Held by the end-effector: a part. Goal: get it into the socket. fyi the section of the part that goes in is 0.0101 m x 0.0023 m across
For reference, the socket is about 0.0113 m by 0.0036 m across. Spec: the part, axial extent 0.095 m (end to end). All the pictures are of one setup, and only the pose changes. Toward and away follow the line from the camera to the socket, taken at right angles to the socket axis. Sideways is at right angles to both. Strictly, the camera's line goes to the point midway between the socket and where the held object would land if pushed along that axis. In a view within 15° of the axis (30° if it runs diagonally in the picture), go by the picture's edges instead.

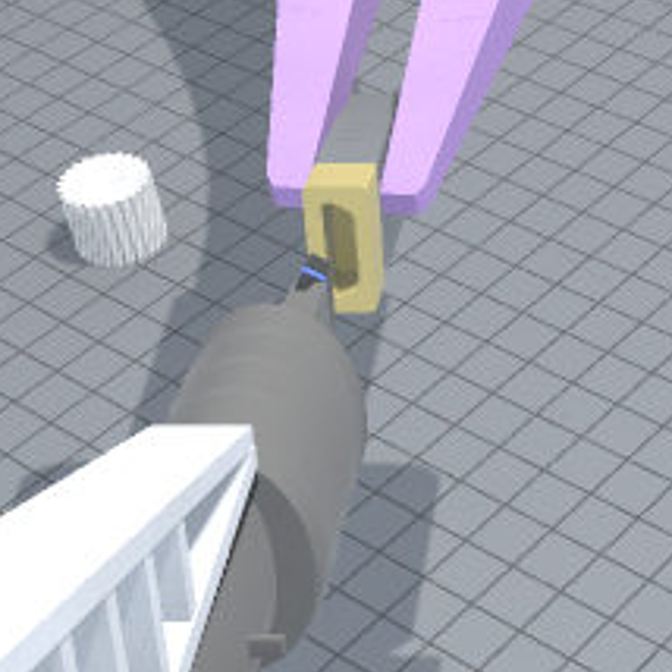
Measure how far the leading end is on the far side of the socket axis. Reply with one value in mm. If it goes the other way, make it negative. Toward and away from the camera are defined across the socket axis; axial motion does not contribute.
0.0
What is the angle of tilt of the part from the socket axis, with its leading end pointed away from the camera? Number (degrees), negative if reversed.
0

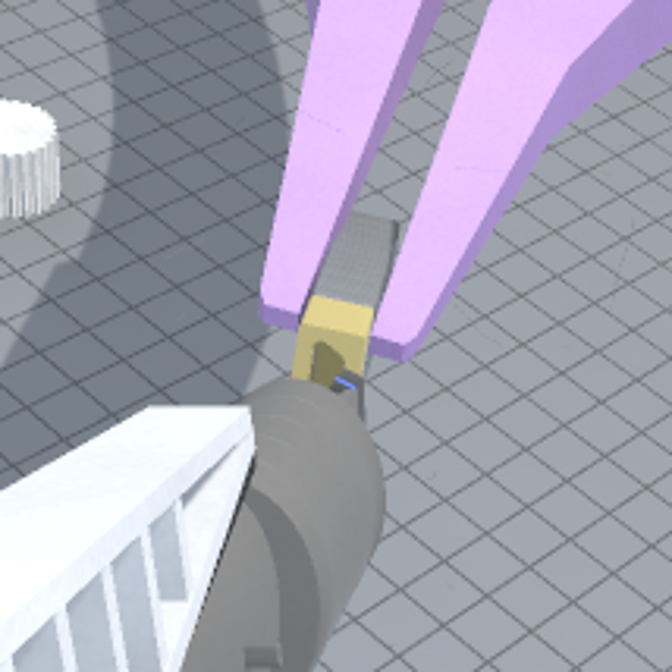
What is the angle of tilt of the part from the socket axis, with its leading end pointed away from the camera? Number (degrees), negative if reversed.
9

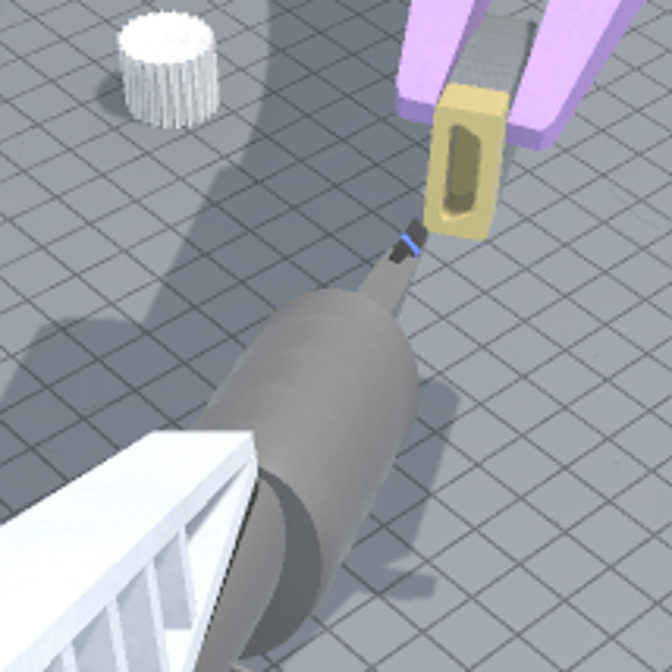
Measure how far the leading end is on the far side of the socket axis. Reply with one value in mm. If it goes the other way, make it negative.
4.7
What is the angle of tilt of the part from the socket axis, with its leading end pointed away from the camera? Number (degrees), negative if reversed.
-4

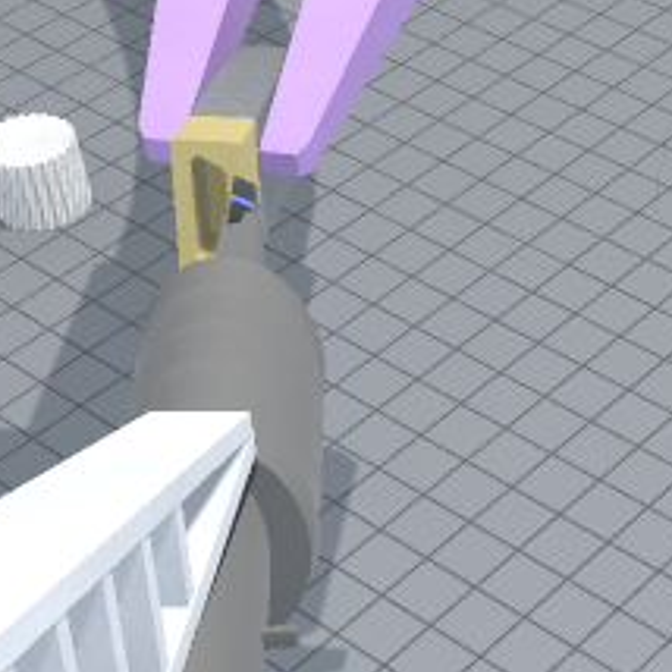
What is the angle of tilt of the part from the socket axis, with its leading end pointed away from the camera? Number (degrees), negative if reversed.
-3
